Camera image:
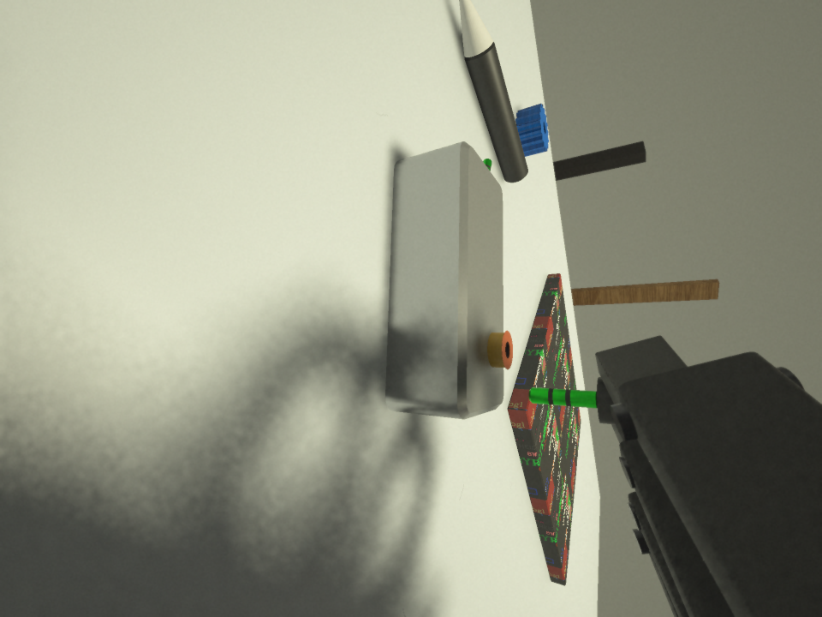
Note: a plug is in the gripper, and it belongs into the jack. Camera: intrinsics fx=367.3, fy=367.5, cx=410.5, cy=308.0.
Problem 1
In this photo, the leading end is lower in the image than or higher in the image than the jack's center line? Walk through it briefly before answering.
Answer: Leading end at (530, 395), jack at (507, 350)
Gap along the axis ≈ 5.5 mm
Pushed straight in, it lands at (505, 393)
Its miss has a component of 43.5 px toward the bottom of the picture
Scale that way ≈ 4.28 px/mm
Offset = 43.5 / 4.28 = 10.2 mm
Final answer: Lower

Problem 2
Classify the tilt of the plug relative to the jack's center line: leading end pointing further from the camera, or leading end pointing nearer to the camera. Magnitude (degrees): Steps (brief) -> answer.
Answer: If it were straight, the plug would be seen about 77° from end-on
It's seen about 76° from end-on
Its tail end leans 77 - 76 = 1° nearer to the camera, so its leading end points further from the camera
Final answer: 1° further

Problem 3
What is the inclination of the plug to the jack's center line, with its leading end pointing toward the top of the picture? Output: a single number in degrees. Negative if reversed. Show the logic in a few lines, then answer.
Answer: Leading end at (530, 395)
10 mm back along its center line: (578, 398)
If it were straight, that would be at (578, 398)
The difference has a component of 0.3 px toward the top of the picture
At about 4.85 px/mm, that's 0.3 / 4.85 = 0.1 mm
Its tail end leans asin(0.1 / 10) = 1° that way, so its leading end points toward the bottom of the picture
Final answer: -1
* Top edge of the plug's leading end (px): (530, 389)
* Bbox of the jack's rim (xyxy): [505, 341, 509, 358]
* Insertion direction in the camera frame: [-0.86, 0.04, 0.51]
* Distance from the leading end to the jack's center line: 10.2 mm
